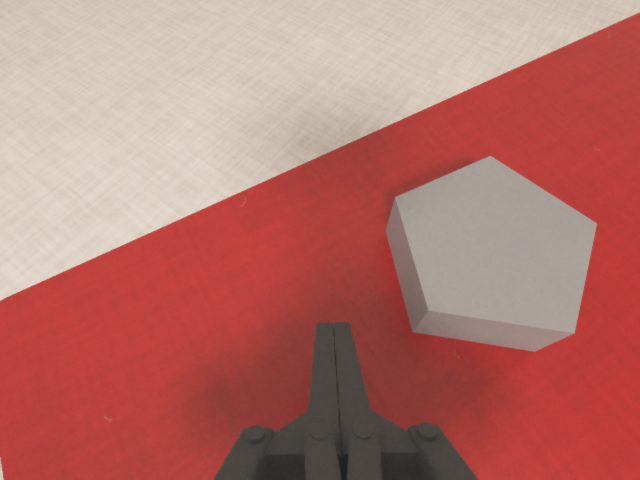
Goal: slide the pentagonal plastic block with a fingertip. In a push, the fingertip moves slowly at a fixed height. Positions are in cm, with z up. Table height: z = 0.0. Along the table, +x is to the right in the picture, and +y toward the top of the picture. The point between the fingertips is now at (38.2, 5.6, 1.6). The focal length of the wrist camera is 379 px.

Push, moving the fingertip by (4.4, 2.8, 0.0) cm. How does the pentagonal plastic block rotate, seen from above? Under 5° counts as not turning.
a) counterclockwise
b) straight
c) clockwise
b

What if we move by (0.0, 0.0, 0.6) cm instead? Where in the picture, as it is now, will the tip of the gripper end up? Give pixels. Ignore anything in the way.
(333, 343)

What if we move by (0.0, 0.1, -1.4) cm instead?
(332, 352)
